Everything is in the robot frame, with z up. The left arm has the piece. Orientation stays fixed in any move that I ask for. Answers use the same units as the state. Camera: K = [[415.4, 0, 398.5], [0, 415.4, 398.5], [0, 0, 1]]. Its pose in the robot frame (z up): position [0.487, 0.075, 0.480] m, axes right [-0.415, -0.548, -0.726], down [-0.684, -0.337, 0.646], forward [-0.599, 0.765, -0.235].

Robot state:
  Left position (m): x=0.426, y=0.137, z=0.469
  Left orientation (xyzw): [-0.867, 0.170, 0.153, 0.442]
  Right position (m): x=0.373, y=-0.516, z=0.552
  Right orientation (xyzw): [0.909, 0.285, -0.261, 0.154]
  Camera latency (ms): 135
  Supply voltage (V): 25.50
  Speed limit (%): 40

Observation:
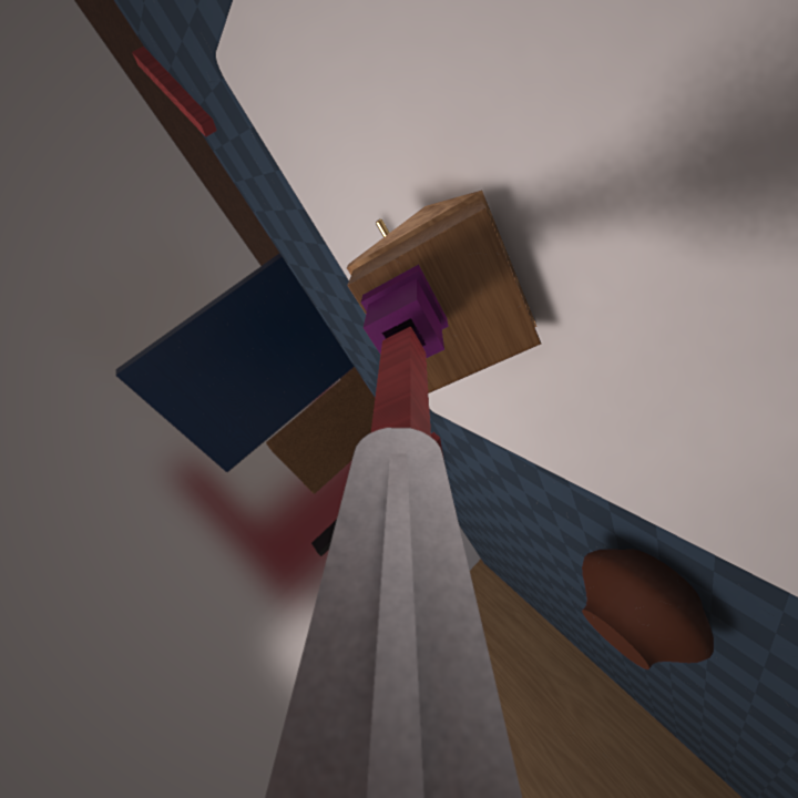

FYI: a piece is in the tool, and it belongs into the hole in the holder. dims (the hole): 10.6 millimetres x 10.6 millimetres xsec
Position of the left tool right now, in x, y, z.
x=0.426, y=0.137, z=0.469
